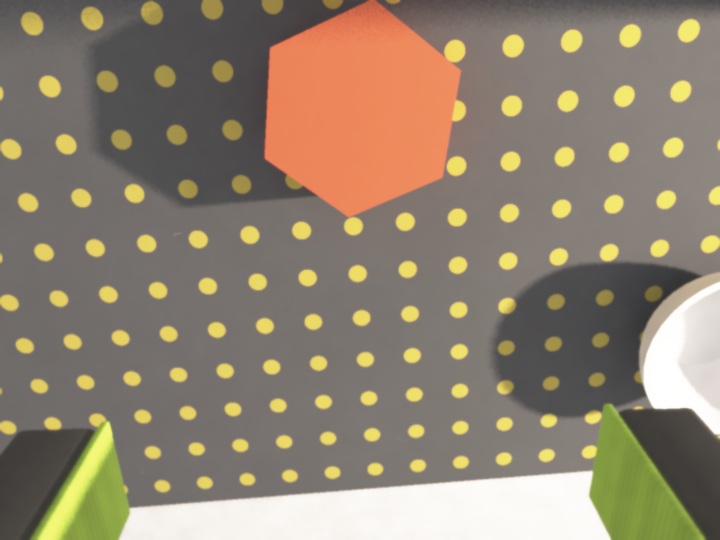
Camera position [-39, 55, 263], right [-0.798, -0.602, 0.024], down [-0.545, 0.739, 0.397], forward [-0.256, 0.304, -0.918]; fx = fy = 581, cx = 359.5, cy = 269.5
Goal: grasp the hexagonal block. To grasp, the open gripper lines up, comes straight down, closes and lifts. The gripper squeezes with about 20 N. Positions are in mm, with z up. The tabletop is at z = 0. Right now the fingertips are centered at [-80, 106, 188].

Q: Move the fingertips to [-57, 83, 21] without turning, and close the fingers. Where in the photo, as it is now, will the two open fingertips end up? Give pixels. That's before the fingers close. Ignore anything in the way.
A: [244, 111] and [434, 106]

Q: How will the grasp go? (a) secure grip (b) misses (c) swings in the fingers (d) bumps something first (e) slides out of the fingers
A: d
